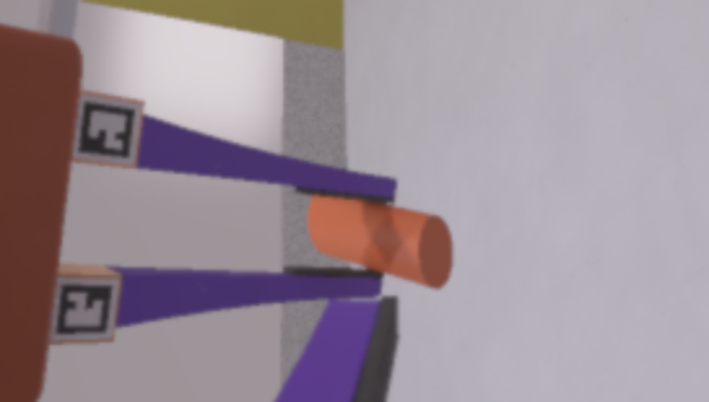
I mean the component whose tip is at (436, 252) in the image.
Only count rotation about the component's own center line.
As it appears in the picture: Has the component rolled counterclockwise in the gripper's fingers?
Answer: yes
